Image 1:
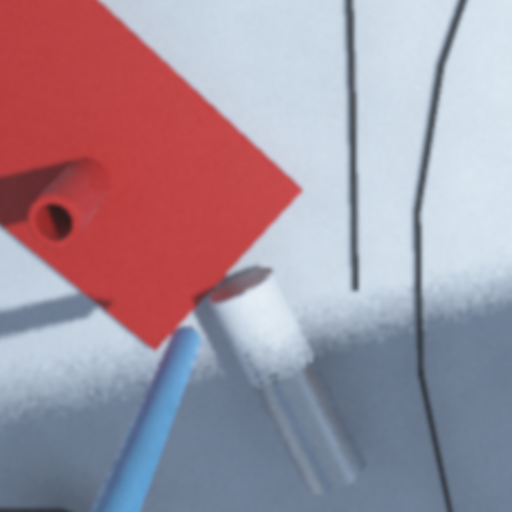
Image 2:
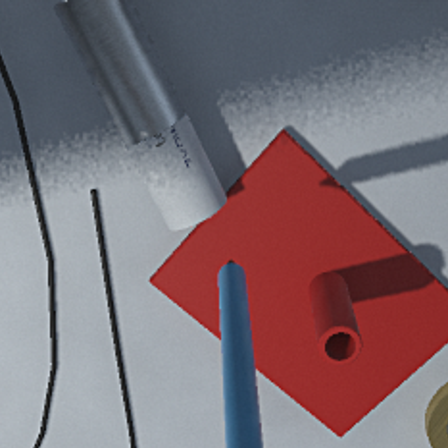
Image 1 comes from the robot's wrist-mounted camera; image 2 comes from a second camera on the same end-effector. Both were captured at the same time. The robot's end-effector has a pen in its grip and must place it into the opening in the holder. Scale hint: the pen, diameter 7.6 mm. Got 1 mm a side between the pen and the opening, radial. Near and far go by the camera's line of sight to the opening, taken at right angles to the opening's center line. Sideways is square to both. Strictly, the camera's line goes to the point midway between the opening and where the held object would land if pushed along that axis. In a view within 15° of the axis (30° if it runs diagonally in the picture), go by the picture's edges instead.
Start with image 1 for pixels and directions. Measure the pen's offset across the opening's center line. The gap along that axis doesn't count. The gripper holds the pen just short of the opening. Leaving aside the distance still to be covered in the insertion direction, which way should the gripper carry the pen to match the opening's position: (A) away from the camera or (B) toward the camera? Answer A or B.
B

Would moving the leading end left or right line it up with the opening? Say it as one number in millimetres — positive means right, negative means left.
-41.9

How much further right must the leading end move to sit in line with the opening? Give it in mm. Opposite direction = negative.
-41.9

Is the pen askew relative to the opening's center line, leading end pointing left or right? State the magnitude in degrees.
Right, 3°

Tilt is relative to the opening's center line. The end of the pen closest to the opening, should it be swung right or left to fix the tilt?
It should be swung left.

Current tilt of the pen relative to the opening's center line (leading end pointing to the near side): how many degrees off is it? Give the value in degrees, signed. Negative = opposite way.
-1

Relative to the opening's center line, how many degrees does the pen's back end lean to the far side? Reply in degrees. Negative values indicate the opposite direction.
-1
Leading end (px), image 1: (191, 327)
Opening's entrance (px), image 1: (54, 222)
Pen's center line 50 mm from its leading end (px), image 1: (160, 402)
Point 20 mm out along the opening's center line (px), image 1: (35, 245)
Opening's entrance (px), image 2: (340, 346)
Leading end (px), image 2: (230, 260)
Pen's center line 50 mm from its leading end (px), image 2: (237, 345)
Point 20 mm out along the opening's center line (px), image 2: (347, 378)
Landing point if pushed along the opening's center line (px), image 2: (230, 260)
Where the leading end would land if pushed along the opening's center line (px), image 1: (191, 326)

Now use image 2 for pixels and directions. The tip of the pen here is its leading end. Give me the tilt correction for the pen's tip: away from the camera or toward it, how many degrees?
Away from the camera, 3°

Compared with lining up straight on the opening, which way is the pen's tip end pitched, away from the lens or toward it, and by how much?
Toward the lens, 3°

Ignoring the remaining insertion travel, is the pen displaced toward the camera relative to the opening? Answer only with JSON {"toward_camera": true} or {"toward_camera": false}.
{"toward_camera": true}
